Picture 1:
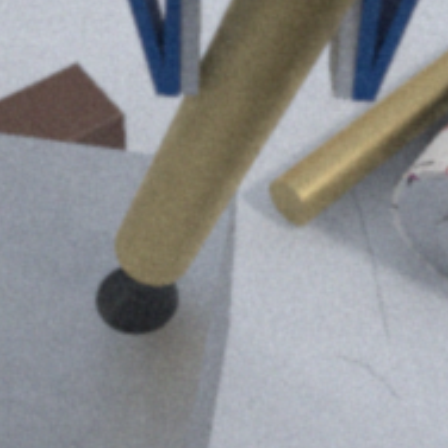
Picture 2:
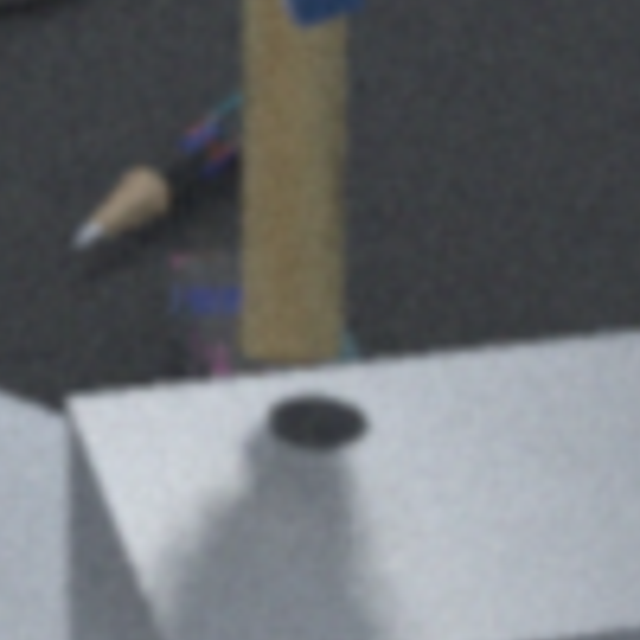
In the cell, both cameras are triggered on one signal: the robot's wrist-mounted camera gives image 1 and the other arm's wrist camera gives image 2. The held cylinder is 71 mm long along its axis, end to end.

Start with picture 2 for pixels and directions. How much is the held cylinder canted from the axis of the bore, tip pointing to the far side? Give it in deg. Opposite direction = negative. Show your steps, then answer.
If it were straight, the held cylinder would be seen about 60° from end-on
It's seen about 77° from end-on
Its rear end leans 77 - 60 = 17° to the far side, so its tip points to the near side
So: -17
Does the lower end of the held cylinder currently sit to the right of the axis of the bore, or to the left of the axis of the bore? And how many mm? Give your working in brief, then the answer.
Tip at (291, 350), bore at (317, 421)
Gap along the axis ≈ 9.0 mm
Pushed straight in, it lands at (287, 416)
Its miss has a component of 29.4 px left
Scale that way ≈ 8.52 px/mm
Offset = 29.4 / 8.52 = 3.5 mm
So: 3.5 mm left
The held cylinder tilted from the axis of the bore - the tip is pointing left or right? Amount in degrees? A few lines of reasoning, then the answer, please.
Tip at (291, 350)
30 mm back along its center line: (293, 92)
If it were straight, that would be at (304, 113)
The difference has a component of 13.5 px left
At about 9.0 px/mm, that's 13.5 / 9.0 = 1.5 mm
Its rear end leans asin(1.5 / 30) = 3° that way, so its tip points right
So: 3° right
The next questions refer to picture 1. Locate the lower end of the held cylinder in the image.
(153, 248)
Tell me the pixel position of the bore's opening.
(137, 297)
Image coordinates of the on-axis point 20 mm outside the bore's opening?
(133, 218)
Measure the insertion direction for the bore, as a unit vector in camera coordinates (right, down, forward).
[-0.03, 0.70, 0.71]
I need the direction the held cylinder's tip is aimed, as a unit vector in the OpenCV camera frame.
[-0.31, 0.60, 0.74]
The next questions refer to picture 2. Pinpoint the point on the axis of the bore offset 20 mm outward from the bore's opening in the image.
(326, 272)
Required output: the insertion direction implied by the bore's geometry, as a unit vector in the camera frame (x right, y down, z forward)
[-0.03, 0.88, 0.47]
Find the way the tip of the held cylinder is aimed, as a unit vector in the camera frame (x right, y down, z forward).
[0.00, 0.98, 0.19]
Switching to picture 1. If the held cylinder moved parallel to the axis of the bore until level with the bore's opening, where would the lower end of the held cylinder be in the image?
(154, 283)
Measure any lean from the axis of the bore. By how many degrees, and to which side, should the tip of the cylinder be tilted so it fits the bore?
16° to the right
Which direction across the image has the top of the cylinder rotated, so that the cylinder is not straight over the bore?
Right
